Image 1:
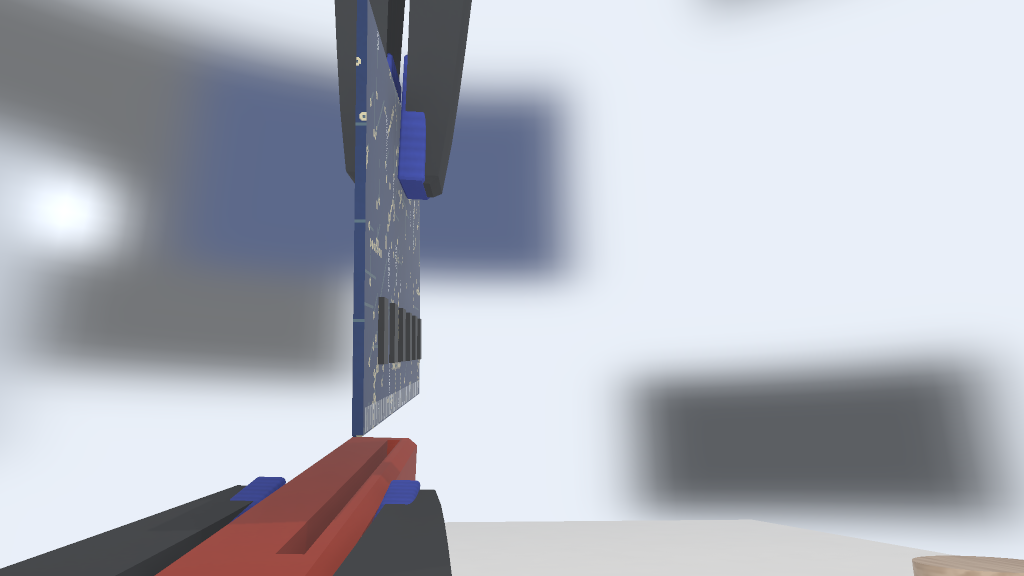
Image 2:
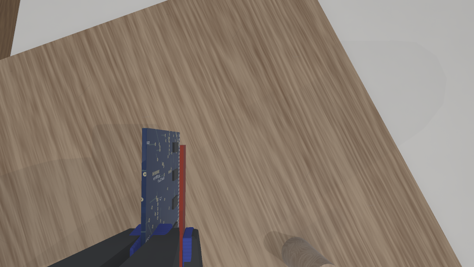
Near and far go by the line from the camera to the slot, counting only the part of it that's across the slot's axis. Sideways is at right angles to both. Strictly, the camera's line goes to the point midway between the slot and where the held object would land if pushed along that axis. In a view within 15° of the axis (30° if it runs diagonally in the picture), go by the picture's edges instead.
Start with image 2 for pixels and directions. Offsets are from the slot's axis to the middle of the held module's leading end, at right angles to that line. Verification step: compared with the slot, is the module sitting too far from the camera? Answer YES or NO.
NO
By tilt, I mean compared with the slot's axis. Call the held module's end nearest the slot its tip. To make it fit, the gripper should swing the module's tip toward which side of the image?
Left
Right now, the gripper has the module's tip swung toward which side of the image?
Right
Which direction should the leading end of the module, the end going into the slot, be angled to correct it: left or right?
left
